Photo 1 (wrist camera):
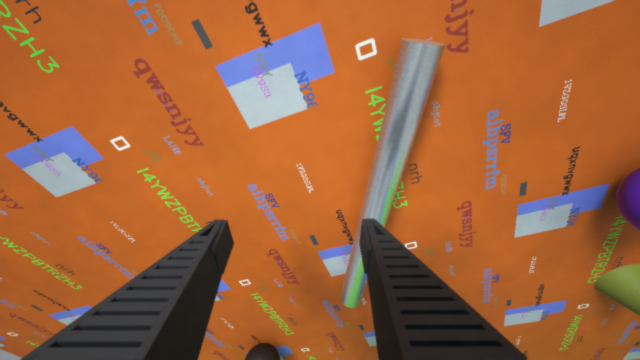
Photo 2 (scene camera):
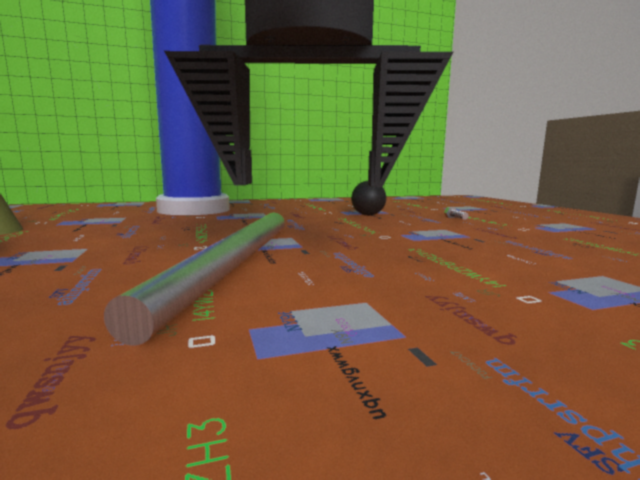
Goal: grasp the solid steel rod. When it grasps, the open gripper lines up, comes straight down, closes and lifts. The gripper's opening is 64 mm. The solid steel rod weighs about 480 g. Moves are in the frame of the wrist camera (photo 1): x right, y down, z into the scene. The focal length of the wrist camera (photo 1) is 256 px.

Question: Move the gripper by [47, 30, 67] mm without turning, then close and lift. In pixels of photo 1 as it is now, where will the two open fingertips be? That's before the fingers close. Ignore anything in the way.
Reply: [324, 253] and [409, 252]

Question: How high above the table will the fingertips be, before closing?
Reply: 16 mm

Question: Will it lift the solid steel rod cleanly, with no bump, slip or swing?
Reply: No

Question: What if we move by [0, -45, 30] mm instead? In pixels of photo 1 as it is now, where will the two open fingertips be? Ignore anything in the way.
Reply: [248, 147] and [353, 147]

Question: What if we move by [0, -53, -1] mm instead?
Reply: [230, 124] and [360, 123]

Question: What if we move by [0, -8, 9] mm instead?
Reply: [236, 213] and [357, 213]

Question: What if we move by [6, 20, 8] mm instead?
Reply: [248, 265] and [370, 265]
